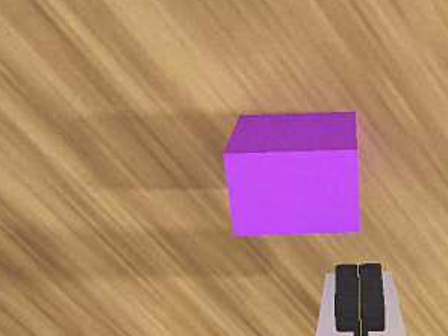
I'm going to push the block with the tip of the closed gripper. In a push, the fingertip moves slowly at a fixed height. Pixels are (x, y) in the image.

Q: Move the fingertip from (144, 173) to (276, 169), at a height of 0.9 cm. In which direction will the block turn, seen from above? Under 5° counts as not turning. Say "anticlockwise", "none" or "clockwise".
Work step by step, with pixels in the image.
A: In the image, it goes mostly right.
The center of mass is at (297, 171).
The push's line passes through the center of mass.
Pushing right, through the center of mass, slides it with almost no turn.
Answer: none
